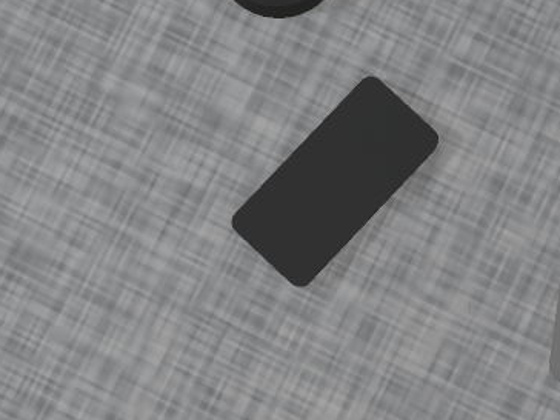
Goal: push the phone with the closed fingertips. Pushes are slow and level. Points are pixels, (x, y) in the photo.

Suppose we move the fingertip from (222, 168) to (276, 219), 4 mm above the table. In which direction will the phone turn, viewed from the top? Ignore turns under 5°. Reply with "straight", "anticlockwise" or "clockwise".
anticlockwise
